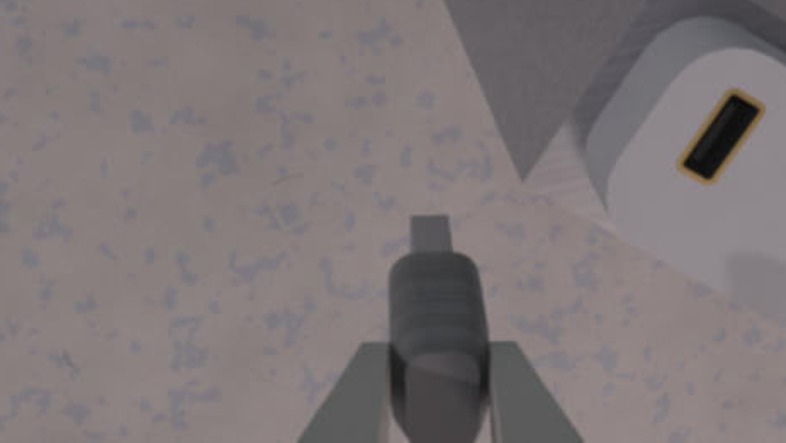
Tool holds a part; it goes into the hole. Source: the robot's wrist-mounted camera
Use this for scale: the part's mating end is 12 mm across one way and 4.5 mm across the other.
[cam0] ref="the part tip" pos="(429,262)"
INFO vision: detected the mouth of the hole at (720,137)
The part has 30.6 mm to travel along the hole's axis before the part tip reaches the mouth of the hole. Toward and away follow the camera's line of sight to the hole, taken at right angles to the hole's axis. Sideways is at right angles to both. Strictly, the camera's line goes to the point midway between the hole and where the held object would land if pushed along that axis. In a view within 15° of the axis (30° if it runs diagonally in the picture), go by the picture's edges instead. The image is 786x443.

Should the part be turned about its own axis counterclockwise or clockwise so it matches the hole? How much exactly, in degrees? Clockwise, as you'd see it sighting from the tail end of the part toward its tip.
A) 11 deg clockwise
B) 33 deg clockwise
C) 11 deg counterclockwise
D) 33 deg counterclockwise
B

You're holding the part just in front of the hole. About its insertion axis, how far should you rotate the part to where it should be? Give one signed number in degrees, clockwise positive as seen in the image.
+33°

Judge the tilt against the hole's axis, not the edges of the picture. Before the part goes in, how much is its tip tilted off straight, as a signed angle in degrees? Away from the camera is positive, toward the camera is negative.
+4°

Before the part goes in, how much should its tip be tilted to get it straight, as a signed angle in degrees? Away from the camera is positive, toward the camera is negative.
-4°

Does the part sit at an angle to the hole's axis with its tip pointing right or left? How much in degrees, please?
3 deg right

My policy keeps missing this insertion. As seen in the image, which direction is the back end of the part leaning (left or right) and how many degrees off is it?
Left, 3 degrees

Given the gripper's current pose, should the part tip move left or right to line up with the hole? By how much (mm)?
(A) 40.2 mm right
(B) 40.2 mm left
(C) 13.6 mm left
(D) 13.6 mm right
A

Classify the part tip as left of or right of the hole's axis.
left

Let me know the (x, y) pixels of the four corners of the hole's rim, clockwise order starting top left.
(732,92), (761,109), (709,181), (680,165)

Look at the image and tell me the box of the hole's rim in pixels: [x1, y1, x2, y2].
[680, 92, 761, 181]

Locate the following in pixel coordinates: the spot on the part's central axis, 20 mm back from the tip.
(437,349)

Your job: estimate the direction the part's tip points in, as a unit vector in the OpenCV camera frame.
[-0.04, -0.25, 0.97]

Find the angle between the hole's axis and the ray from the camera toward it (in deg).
30

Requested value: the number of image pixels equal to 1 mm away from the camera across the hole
6.3

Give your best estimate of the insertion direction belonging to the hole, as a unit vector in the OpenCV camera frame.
[-0.12, -0.30, 0.95]

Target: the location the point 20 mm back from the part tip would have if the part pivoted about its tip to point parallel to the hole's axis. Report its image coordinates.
(453,356)

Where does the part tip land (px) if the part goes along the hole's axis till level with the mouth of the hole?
(402,153)
